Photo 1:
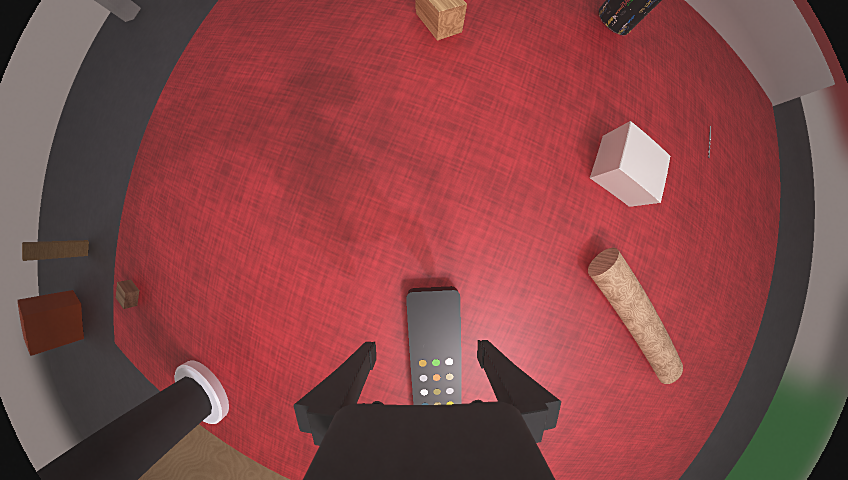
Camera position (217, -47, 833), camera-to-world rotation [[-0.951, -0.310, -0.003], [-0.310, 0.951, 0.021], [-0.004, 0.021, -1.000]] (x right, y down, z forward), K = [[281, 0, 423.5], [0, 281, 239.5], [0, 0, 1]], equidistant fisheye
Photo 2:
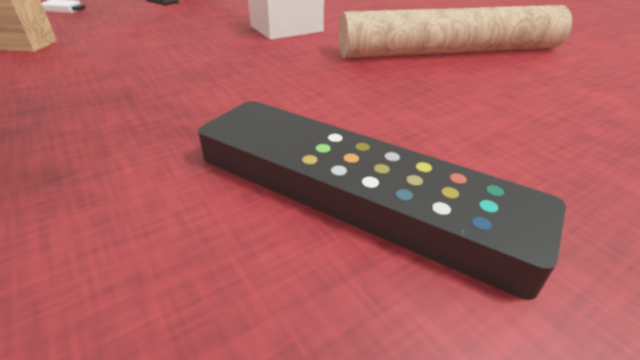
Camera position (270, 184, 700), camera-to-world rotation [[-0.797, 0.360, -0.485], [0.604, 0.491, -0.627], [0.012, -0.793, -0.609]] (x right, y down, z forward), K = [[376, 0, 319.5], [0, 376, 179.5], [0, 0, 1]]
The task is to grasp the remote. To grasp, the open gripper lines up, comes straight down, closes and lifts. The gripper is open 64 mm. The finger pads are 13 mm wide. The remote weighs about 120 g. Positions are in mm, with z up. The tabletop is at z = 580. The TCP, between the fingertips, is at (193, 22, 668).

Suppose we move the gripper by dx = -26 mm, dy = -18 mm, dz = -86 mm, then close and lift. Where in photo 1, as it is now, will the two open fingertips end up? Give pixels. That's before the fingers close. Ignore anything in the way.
(424, 304) and (492, 302)

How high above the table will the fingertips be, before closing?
2 mm

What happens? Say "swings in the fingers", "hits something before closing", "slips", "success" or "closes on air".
hits something before closing
